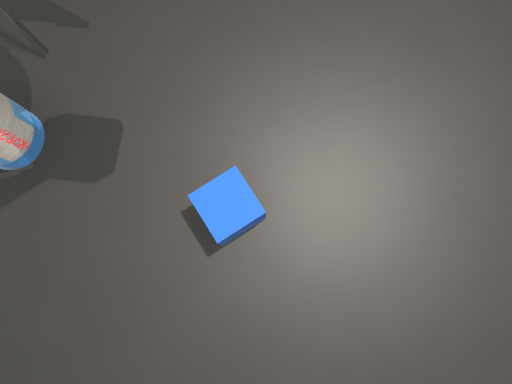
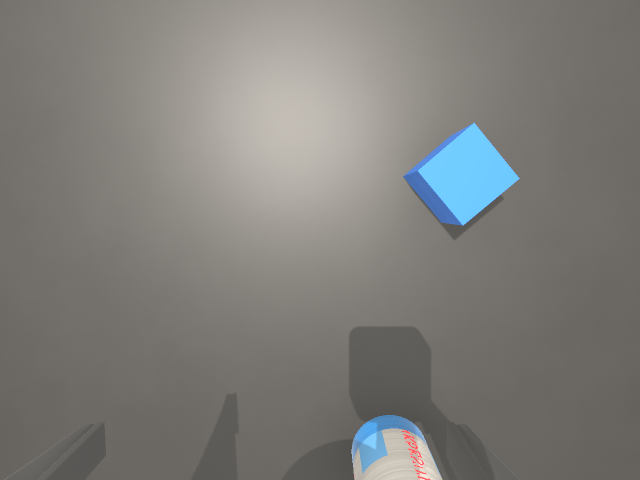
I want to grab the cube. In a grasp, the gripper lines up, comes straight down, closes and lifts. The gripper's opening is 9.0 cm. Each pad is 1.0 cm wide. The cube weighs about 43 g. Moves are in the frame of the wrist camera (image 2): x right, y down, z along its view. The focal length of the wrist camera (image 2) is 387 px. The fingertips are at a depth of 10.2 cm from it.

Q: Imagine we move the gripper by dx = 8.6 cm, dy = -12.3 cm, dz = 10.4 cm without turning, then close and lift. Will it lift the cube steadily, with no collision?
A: No.

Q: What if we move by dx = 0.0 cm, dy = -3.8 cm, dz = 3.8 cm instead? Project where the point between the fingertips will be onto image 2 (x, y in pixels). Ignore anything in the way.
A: [288, 278]

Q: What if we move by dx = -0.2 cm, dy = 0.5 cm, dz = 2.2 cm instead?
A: [278, 419]

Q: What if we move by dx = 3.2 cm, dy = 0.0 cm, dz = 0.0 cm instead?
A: [398, 438]

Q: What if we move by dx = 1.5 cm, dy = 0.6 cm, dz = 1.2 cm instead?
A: [332, 438]

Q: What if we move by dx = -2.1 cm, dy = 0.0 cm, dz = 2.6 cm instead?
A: [221, 397]

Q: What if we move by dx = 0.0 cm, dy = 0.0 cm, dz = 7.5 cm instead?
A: [294, 354]

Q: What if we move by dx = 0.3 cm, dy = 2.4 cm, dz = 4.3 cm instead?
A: [296, 444]

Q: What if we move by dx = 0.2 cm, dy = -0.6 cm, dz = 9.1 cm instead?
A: [301, 332]
